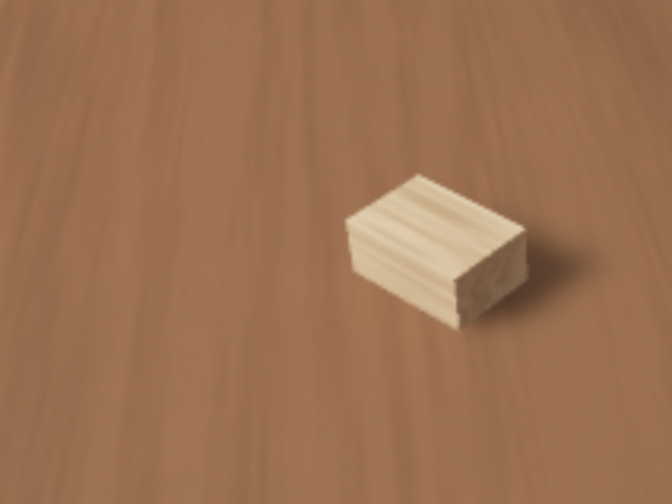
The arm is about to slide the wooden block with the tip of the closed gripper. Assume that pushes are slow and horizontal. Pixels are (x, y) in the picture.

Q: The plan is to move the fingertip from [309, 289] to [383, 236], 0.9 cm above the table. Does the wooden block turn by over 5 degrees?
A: Yes.

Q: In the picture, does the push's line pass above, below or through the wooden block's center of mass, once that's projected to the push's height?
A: Above it

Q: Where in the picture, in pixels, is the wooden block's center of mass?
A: [438, 250]

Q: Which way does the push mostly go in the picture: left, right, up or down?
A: right
